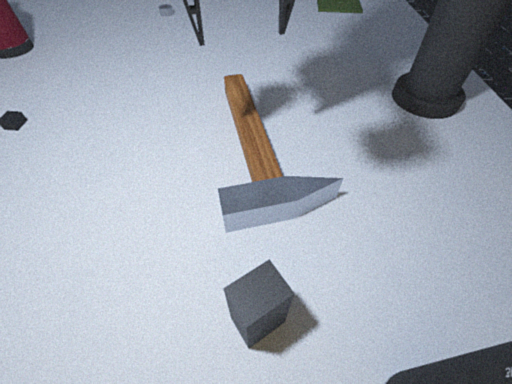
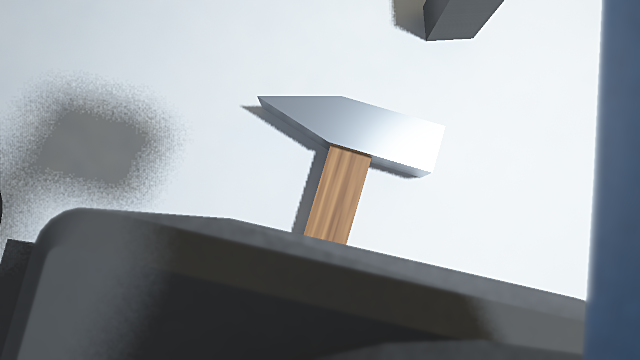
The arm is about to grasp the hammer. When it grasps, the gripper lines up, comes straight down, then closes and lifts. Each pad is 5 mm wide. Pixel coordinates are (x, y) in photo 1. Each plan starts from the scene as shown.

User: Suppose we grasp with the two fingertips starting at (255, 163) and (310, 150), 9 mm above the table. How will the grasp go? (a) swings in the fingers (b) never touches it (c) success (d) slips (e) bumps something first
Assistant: e

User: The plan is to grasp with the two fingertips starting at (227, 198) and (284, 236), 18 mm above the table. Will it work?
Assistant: No.
